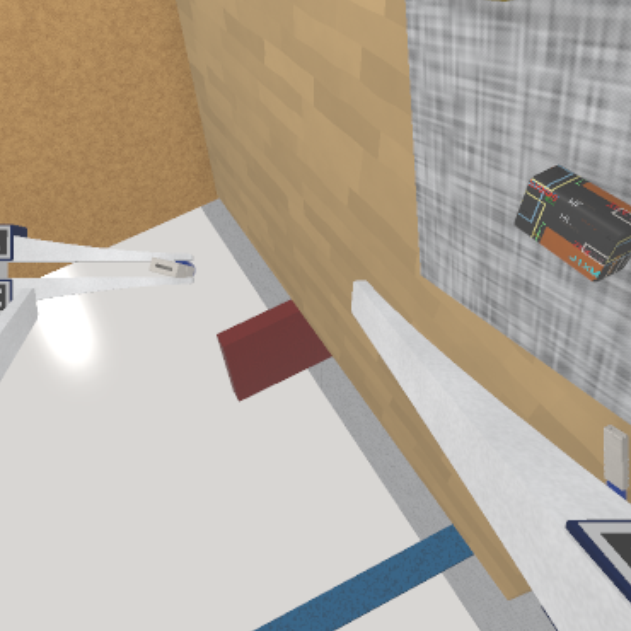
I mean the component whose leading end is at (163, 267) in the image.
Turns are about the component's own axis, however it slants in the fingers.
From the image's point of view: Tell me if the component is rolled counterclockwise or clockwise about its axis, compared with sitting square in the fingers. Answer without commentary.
clockwise
